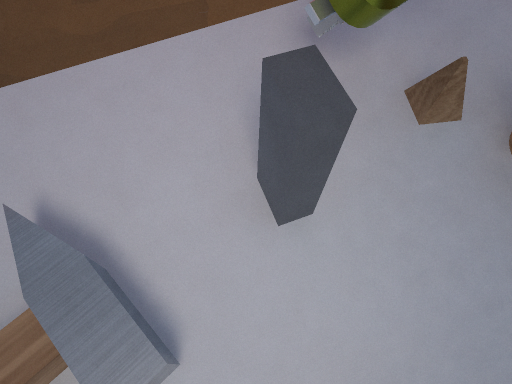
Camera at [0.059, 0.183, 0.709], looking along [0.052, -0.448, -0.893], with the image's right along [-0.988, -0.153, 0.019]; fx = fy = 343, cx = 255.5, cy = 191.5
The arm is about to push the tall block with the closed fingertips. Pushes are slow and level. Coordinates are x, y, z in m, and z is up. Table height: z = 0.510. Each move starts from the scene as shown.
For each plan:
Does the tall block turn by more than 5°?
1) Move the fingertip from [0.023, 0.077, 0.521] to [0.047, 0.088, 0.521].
Yes.
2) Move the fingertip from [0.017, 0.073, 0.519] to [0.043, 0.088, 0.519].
Yes.
